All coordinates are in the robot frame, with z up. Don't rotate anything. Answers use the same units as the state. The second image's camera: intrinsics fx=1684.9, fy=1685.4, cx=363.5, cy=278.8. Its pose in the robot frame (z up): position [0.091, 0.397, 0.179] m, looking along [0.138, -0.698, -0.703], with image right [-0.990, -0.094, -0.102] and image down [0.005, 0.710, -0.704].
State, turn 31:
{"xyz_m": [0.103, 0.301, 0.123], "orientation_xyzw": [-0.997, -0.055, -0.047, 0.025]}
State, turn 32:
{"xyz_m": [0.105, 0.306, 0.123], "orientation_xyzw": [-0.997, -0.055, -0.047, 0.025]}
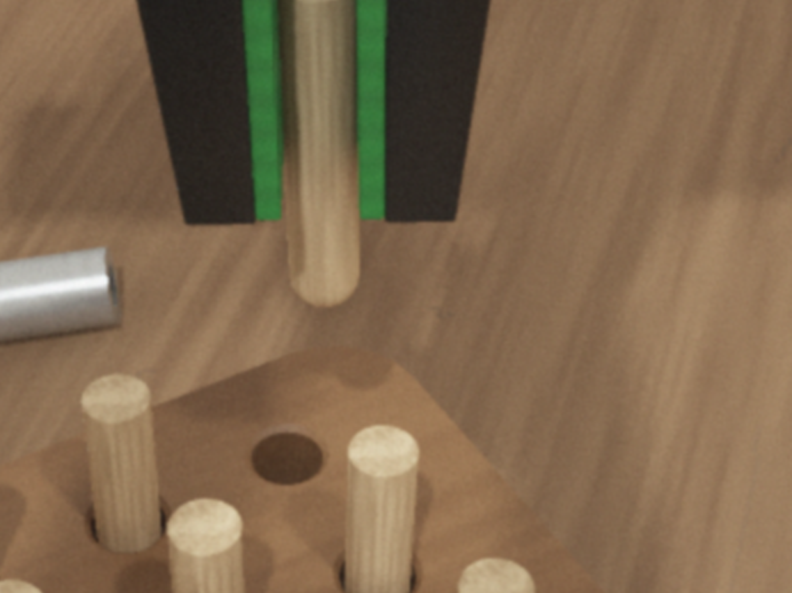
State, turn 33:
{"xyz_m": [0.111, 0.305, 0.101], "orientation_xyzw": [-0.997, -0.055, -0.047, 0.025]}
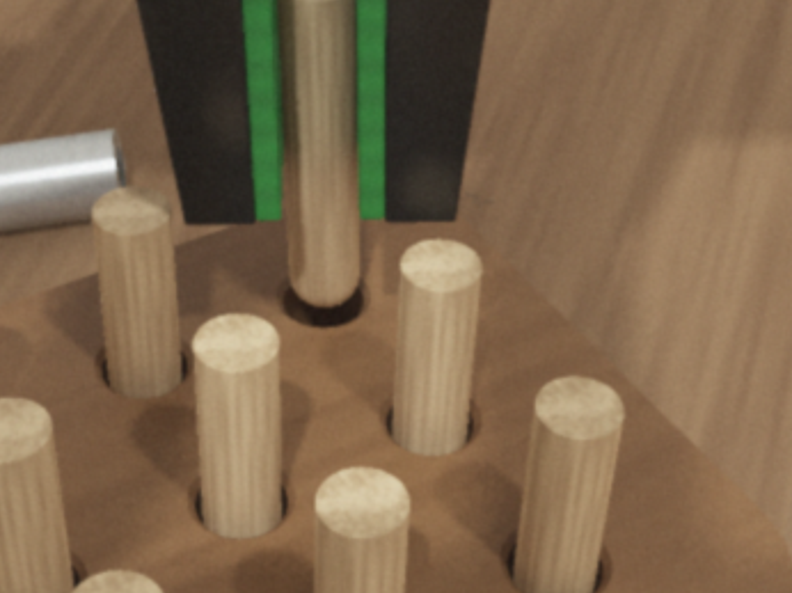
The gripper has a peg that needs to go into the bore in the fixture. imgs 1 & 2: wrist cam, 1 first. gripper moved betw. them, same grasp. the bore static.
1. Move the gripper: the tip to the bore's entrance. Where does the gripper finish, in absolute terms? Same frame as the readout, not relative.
[0.111, 0.305, 0.101]

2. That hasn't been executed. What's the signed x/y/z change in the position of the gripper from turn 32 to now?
[0.006, -0.001, -0.022]

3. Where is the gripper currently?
[0.111, 0.305, 0.101]
